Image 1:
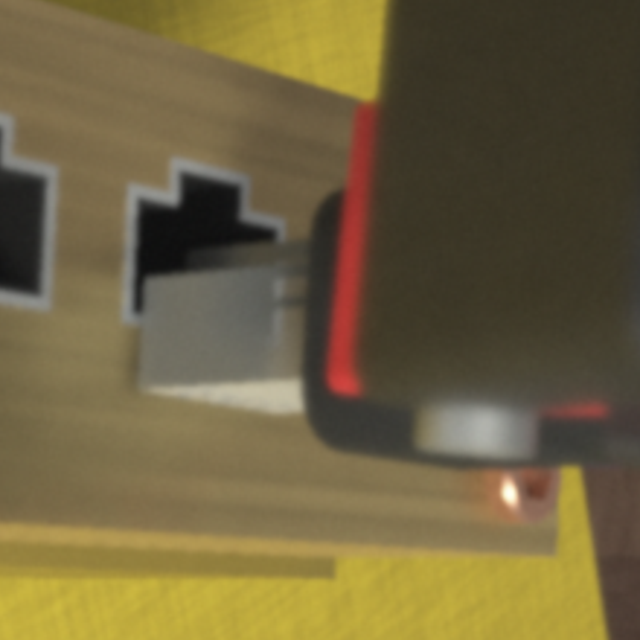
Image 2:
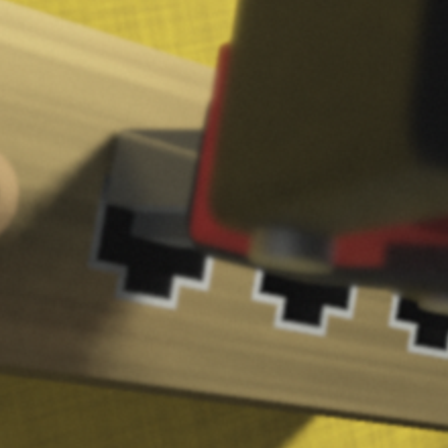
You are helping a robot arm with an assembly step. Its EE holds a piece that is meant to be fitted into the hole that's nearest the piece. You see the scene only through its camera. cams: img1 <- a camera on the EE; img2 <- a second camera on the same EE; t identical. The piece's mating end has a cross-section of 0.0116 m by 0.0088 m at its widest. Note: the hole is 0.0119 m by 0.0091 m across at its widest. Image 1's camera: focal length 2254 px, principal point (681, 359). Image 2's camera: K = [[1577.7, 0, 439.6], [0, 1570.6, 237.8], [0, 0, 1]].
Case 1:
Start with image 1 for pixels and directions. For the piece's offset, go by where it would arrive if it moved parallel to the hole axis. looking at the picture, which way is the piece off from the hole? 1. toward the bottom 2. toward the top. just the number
1
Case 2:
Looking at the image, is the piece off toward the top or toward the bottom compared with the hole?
It's off toward the bottom of the image.
